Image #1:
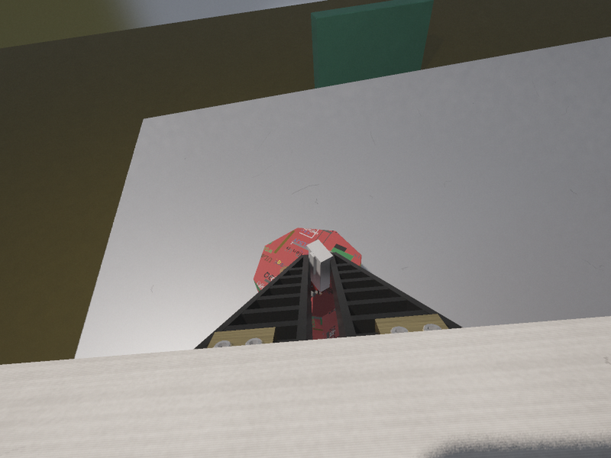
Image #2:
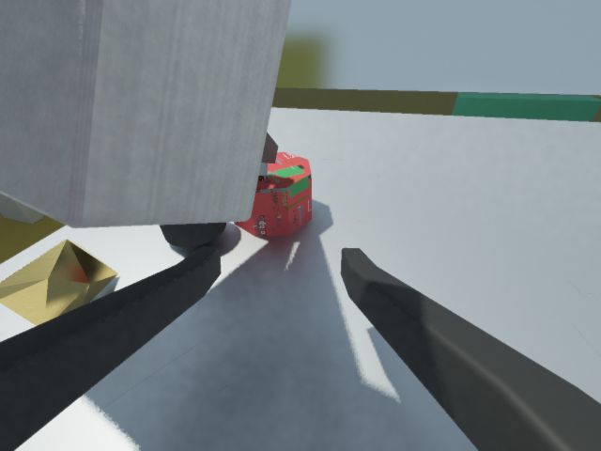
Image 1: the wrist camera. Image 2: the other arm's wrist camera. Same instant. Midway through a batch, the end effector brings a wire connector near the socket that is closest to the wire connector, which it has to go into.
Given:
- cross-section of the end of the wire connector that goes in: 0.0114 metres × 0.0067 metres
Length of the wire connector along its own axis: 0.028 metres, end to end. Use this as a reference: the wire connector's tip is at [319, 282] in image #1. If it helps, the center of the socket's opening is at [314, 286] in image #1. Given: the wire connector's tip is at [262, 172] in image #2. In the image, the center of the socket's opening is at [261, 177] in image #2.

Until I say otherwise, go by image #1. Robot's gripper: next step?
Swing the wire connector's top 2.7° left, pivoting on its leading end. Twist it 24.8° counterclockwise, as seen from its top. Move the wire connector 0.27 cm left and 0.07 cm to the far side. Then push it straight in.

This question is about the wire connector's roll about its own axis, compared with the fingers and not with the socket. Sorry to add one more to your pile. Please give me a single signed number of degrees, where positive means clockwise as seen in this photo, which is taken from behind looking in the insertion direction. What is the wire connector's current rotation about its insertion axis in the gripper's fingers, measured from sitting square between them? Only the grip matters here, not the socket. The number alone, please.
-29.7

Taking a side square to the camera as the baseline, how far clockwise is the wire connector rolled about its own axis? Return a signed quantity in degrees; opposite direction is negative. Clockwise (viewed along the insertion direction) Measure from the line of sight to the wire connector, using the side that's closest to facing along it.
-34.3
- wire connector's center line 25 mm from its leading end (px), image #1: [319, 254]
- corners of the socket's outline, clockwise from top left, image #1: [309, 277], [327, 286], [320, 295], [302, 286]
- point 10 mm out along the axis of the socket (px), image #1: [314, 276]
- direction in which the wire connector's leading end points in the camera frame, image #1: [0.03, 0.69, 0.73]
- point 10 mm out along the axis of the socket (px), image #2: [259, 163]
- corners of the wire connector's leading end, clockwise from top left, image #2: [258, 168], [268, 168], [267, 175], [257, 175]
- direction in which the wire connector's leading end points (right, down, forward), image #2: [-0.02, 0.79, 0.61]
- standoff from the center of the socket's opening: 0.47 cm
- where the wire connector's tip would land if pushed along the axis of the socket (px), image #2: [263, 178]
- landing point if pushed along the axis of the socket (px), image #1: [319, 287]

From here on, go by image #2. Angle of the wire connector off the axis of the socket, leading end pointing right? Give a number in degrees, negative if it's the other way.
-2.6
